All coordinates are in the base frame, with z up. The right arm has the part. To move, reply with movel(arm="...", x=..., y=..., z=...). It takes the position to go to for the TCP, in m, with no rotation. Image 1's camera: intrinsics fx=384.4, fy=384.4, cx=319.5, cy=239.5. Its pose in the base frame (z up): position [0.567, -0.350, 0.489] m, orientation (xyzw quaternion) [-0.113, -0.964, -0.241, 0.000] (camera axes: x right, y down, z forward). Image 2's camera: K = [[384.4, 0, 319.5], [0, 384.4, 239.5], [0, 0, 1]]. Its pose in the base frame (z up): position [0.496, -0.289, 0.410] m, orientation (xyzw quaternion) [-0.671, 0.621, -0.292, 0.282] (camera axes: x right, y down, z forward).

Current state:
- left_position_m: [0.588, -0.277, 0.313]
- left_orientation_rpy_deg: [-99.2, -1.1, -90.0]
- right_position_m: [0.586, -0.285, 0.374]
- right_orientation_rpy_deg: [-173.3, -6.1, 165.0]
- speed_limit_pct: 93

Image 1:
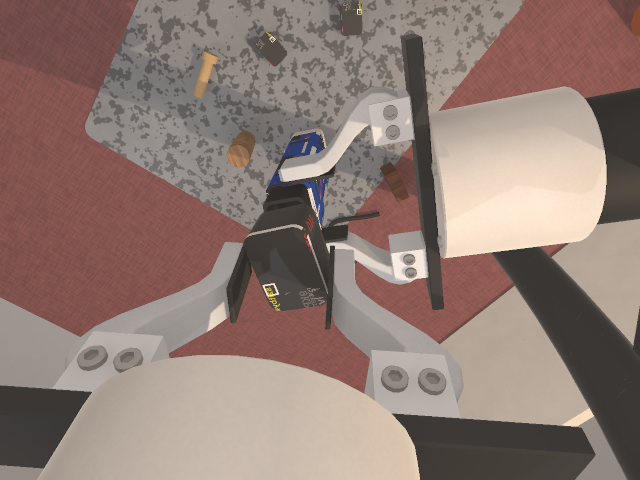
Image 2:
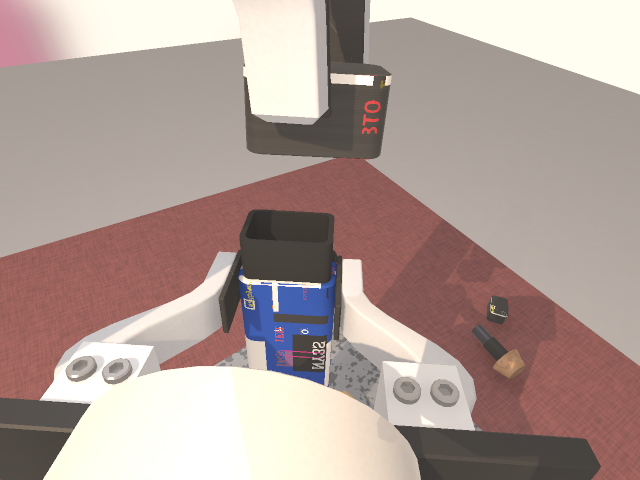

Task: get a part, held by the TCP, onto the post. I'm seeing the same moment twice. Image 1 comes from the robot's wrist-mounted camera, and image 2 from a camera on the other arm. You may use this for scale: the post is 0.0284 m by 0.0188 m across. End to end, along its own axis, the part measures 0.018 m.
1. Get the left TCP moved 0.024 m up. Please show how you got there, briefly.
Now at [0.588, -0.277, 0.313]
Move by [0.000, 0.000, 0.024]
x: 0.588 + 0.000 = 0.588
y: -0.277 + 0.000 = -0.277
z: 0.313 + 0.024 = 0.337
Answer: movel(arm="left", x=0.588, y=-0.277, z=0.337)
